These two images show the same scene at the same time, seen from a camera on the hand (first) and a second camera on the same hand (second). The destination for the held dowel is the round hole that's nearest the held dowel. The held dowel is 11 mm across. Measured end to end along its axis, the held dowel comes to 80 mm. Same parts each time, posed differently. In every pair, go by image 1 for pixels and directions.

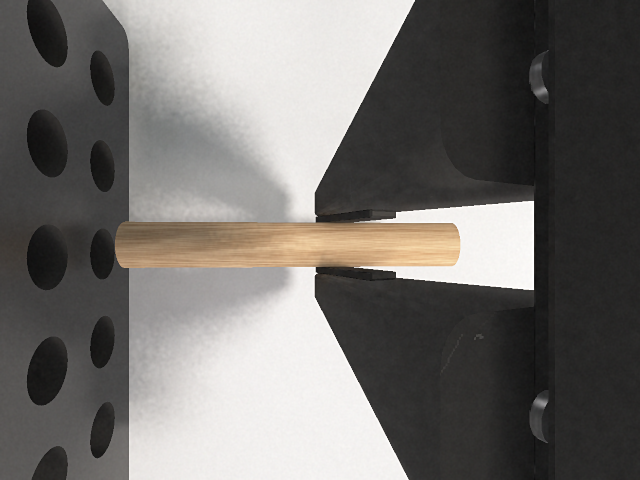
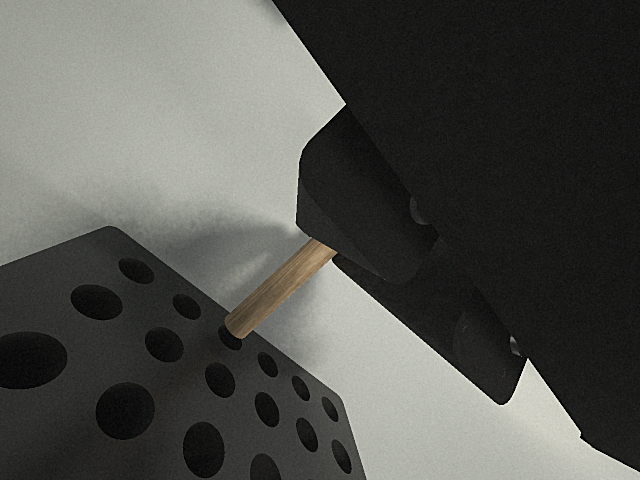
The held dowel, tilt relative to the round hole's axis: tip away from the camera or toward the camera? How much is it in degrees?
0°
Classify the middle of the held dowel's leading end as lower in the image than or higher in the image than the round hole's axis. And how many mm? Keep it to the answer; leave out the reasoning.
higher, 2.2 mm

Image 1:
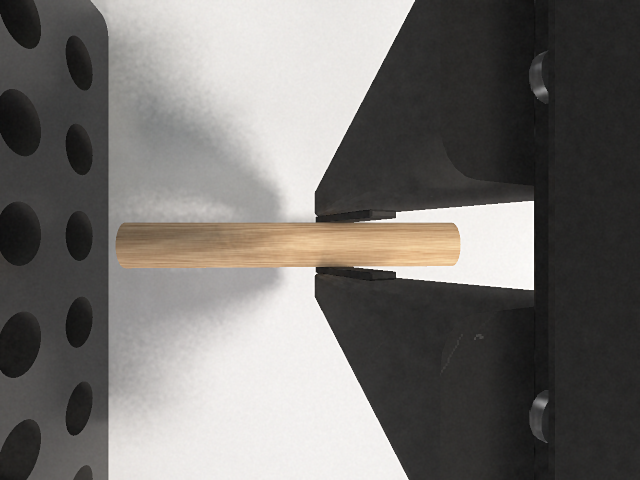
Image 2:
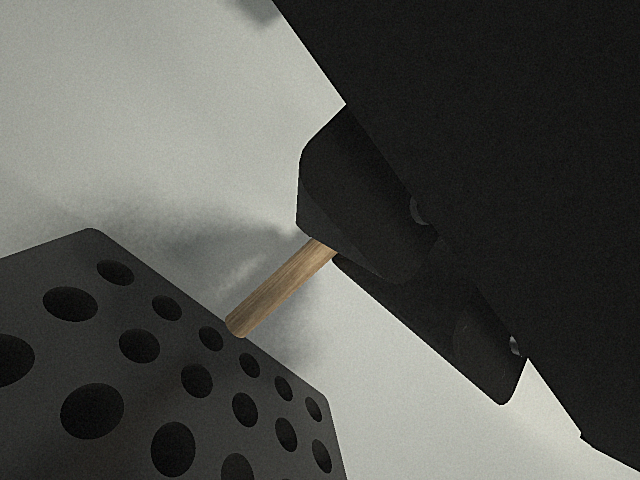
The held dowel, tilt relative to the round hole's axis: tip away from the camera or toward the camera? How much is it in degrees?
away, 1°
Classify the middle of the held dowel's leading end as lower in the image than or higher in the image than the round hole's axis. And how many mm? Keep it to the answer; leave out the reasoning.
lower, 2.3 mm

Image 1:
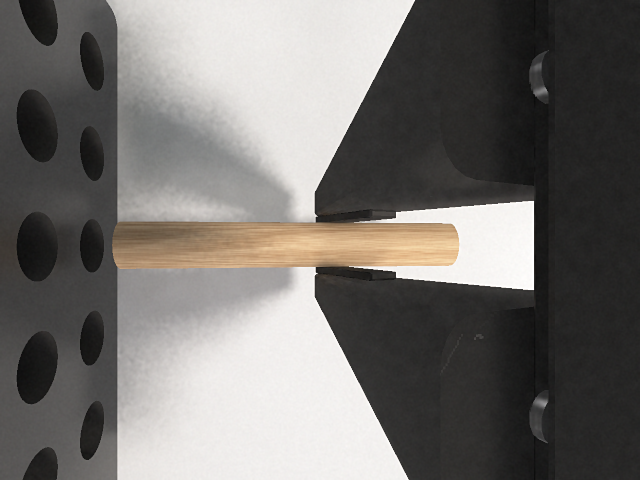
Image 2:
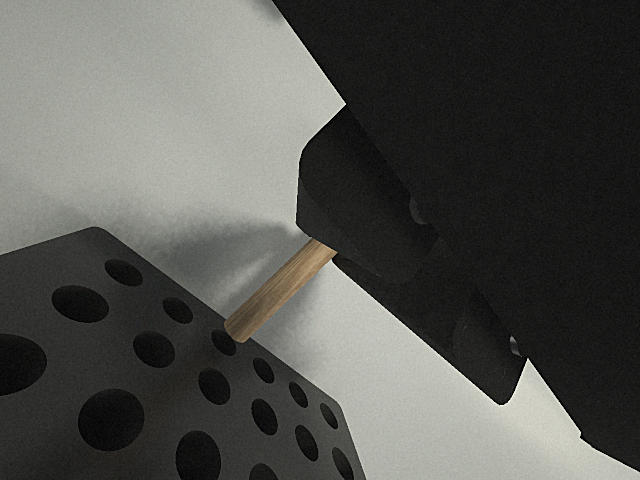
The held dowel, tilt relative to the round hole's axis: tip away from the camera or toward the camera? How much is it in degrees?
0°
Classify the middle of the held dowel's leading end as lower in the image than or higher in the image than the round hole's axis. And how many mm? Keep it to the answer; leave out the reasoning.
higher, 0.2 mm
